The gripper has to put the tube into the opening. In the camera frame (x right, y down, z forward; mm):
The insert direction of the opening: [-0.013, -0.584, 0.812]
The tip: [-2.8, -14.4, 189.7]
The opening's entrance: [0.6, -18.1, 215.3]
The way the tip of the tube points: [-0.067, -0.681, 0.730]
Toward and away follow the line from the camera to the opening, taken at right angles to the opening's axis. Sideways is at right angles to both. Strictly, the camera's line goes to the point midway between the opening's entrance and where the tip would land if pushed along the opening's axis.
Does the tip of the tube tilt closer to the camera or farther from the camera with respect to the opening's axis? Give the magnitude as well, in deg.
Closer, 7°
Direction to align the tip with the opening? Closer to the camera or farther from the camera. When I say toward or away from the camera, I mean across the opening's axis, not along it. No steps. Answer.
Farther
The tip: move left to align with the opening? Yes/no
No
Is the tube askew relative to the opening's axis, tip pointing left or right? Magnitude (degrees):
Left, 3°
